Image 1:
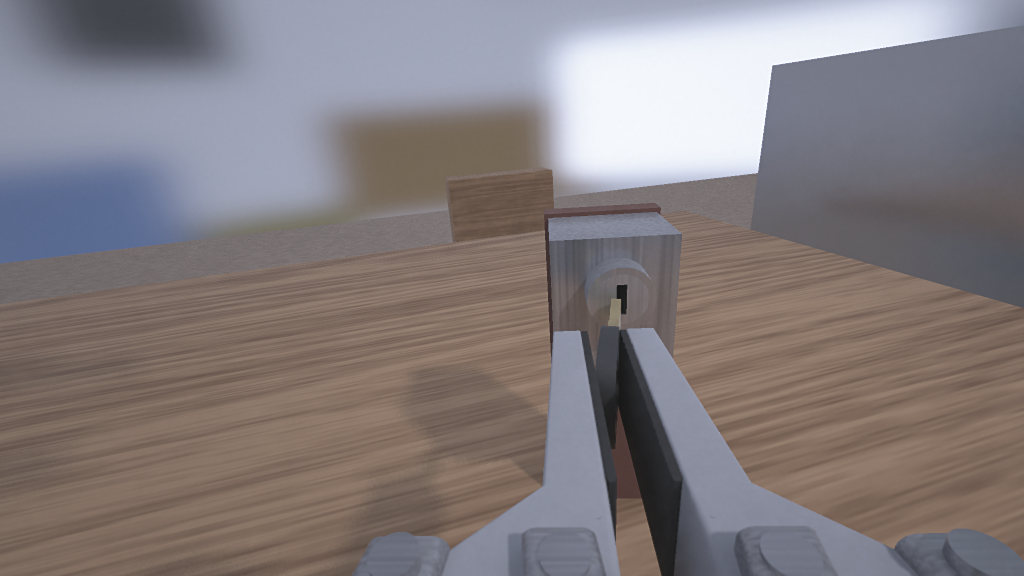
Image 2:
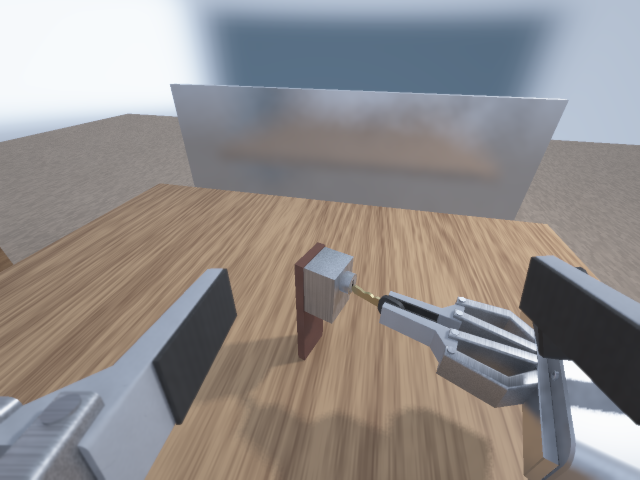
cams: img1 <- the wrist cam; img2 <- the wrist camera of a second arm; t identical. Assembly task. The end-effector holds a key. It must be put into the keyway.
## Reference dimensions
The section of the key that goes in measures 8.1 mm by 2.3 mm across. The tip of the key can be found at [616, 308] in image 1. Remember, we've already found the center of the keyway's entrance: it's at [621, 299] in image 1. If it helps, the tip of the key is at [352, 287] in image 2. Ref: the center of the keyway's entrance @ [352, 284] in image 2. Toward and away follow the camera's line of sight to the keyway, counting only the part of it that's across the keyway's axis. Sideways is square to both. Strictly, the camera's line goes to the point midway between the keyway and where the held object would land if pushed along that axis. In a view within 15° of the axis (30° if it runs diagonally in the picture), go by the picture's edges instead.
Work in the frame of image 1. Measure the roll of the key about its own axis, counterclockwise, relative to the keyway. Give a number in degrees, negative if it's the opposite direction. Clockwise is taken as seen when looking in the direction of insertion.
0
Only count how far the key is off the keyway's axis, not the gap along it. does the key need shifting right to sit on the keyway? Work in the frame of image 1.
yes
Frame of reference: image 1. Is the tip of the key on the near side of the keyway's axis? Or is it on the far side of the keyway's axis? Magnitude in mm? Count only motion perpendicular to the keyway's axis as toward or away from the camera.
Far side, 1.5 mm
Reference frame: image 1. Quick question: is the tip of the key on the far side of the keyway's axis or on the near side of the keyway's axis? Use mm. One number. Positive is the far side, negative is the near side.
+1.5
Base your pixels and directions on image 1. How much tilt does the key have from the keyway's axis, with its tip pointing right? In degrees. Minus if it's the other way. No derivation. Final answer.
+10
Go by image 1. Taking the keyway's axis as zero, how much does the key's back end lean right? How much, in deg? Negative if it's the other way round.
-10
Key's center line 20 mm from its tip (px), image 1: [612, 344]
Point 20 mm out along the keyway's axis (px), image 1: [636, 336]
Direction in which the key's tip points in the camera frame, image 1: [0.24, -0.38, 0.89]
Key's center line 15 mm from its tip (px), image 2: [367, 296]
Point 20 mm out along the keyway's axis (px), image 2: [375, 293]
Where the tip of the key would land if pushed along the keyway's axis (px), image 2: [351, 287]
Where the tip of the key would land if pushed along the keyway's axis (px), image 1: [616, 307]
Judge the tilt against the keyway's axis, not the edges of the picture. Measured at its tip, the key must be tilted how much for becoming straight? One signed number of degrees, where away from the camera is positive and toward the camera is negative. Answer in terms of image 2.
-8°
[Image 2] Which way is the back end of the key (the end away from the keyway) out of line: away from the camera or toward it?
Toward it
